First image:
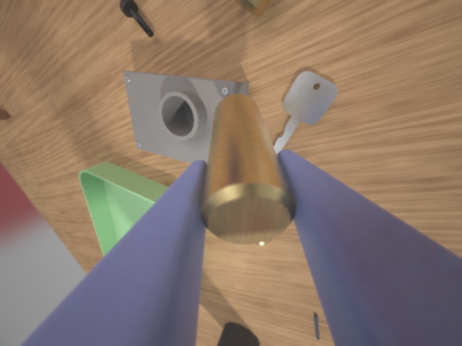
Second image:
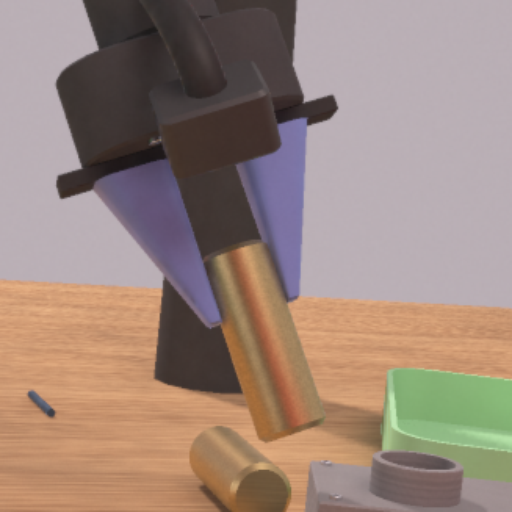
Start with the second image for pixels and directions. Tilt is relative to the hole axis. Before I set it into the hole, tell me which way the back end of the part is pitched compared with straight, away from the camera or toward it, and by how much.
Away from the camera by 10°
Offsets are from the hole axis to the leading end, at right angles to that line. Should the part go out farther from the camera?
Yes
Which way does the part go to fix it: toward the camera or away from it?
Away from the camera, 12 mm.
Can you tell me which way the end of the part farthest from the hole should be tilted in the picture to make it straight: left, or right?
Right
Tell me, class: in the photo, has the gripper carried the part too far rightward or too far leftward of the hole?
It has carried it too far leftward.
